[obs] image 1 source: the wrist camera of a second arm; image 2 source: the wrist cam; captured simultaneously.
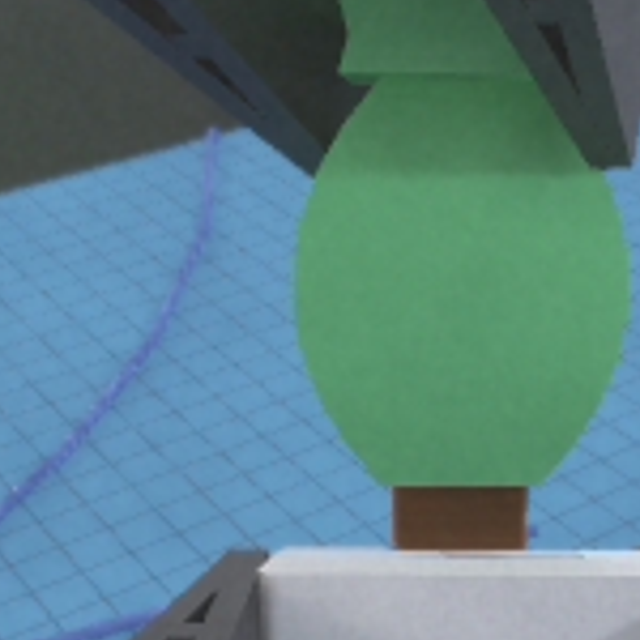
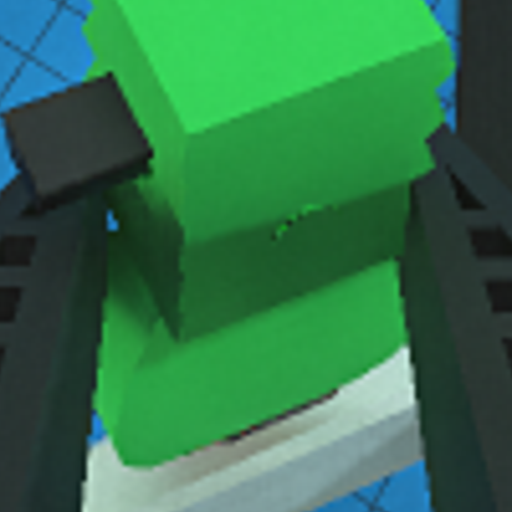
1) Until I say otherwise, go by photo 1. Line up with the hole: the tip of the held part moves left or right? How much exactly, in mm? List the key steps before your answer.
Tip at (459, 548), hole at (511, 554)
Gap along the axis ≈ 0.7 mm
Pushed straight in, it lands at (459, 554)
Its miss has a component of 51.8 px left
Scale that way ≈ 9.18 px/mm
Offset = 51.8 / 9.18 = 5.6 mm
Answer: 5.6 mm right

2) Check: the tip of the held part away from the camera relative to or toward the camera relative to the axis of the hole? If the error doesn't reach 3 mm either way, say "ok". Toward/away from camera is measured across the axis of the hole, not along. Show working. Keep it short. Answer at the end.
Photo 1: tip at (459, 548), hole at (511, 554)
Photo 2: tip at (231, 426), hole at (275, 408)
Let g be the gap along the axis, d the offset away from photo 1's camera, and s the offset to the right in photo 1
s ≈ -5.6 mm
In photo 1 it looks 0.6 mm out along the axis: 0.99 g + 0.11 d = 0.6
In photo 2 it looks -2.0 mm out along the axis: 0.5 g + 0.78 d + 0.38 s = -2.0
Solving: g = 0.6 mm, d = -0.2 mm
Answer: ok

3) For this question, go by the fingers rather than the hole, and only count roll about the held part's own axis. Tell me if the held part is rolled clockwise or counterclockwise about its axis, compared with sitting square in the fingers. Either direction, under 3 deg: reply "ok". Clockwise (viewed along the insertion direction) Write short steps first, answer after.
Across its tip, its midline runs from (397, 547) to (523, 549)
Square in the fingers, that would run from (404, 542) to (517, 555)
So it's rolled about 25° counterclockwise
Answer: counterclockwise

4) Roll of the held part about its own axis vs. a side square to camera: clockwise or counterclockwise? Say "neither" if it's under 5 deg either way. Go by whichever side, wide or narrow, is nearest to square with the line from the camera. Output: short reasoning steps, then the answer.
Across its tip, its midline runs from (397, 547) to (523, 549)
Square to the camera, that would run from (396, 548) to (522, 548)
So it's rolled about 1° clockwise
Answer: neither

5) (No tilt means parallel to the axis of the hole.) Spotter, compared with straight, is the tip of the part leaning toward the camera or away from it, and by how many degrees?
Away from the camera, 7°

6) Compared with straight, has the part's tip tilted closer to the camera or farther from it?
Farther from the camera.
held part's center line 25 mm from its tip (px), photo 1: (461, 317)
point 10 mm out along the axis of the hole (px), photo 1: (512, 462)
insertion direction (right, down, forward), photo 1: [-0.01, 1.00, 0.09]
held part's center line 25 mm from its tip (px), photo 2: (239, 326)
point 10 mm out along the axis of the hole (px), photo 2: (275, 361)
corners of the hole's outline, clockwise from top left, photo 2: (205, 422), (329, 369), (343, 393), (218, 448)
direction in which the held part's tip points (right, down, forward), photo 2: [-0.04, 0.59, 0.81]
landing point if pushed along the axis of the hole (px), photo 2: (231, 429)
